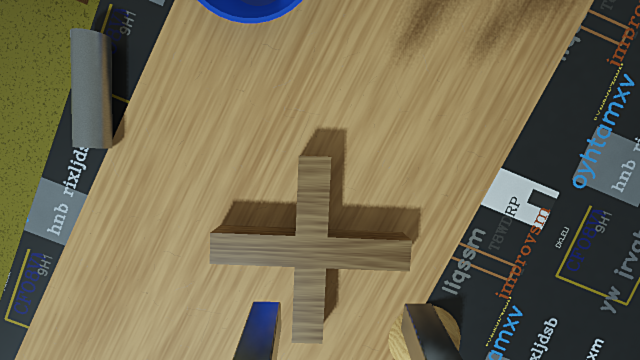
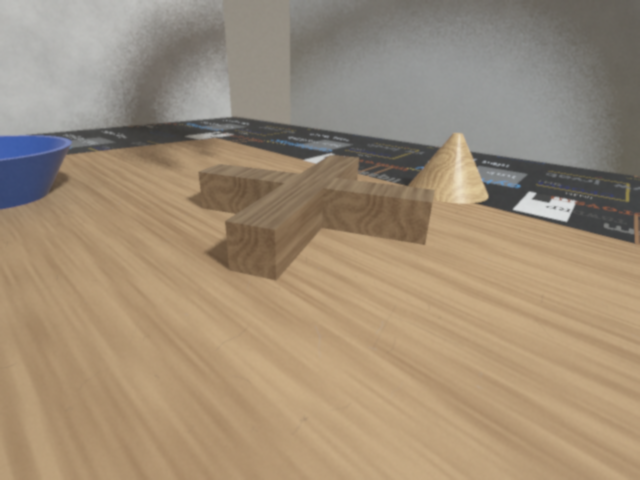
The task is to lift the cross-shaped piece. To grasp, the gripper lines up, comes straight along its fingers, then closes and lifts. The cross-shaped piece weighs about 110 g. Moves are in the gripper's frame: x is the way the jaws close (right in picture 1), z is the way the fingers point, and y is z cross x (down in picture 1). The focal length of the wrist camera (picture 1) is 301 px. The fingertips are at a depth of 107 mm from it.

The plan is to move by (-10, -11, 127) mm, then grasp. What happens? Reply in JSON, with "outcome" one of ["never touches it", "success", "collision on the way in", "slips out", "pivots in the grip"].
{"outcome": "never touches it"}

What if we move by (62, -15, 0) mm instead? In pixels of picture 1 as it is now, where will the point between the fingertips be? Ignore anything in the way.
(526, 283)

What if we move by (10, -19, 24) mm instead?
(365, 234)

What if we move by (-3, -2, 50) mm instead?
(328, 238)
